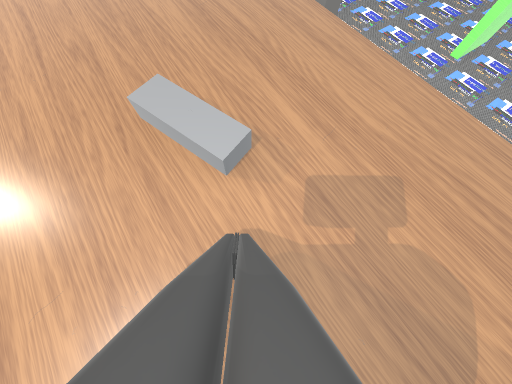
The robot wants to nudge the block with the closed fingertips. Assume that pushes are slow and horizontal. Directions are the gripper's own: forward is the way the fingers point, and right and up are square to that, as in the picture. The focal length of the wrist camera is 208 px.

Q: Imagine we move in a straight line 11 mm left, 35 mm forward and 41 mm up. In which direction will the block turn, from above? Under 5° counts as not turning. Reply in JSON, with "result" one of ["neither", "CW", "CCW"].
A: {"result": "CCW"}
